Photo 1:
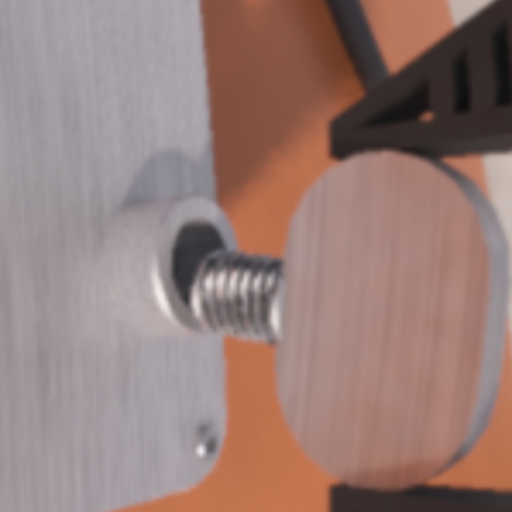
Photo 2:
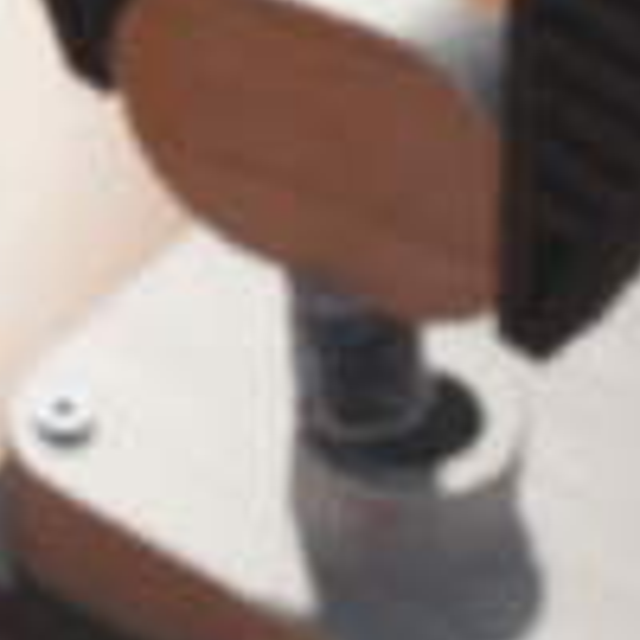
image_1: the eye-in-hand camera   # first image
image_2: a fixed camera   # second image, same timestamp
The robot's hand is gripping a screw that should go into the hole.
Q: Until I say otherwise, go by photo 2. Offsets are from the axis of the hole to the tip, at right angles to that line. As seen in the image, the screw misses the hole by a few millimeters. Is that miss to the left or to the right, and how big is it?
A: To the left, 3.4 mm
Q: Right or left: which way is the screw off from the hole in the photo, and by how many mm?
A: Left, 3.4 mm
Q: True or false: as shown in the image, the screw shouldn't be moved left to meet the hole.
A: True
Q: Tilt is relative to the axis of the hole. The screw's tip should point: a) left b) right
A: a
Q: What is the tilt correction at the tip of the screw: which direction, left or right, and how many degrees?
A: Left, 8°
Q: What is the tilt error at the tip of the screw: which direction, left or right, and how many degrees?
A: Right, 8°
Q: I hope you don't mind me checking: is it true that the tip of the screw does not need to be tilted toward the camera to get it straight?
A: Yes
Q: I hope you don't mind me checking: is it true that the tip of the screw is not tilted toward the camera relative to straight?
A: No
